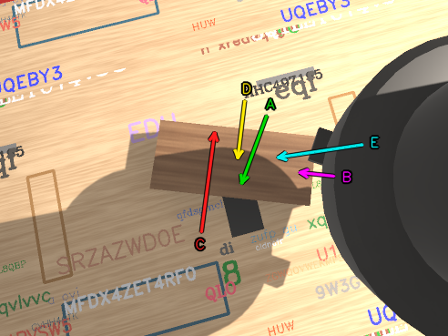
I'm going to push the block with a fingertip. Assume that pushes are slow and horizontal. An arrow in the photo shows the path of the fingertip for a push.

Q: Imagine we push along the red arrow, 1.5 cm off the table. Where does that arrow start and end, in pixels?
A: From (201, 231) to (214, 133)

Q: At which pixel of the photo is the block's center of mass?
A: (236, 164)

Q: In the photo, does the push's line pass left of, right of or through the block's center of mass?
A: Left of it

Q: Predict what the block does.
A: It slides, and turns clockwise by about 50° (seen from above).
